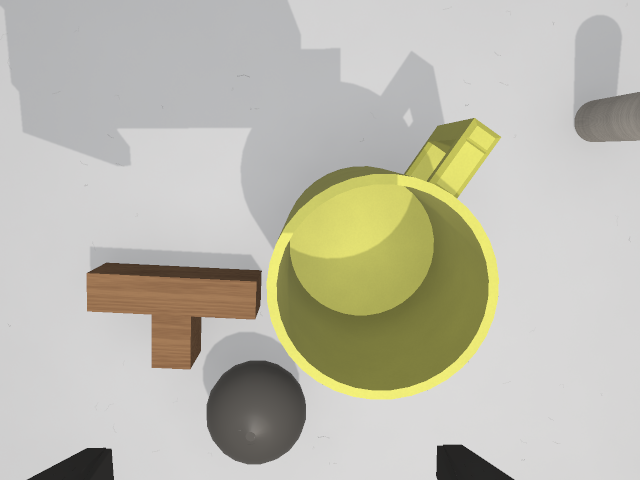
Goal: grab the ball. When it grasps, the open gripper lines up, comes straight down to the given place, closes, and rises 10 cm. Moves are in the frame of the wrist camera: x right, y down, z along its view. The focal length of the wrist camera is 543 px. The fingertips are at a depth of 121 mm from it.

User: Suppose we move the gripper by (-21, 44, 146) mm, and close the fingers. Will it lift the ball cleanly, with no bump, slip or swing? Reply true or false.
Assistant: true
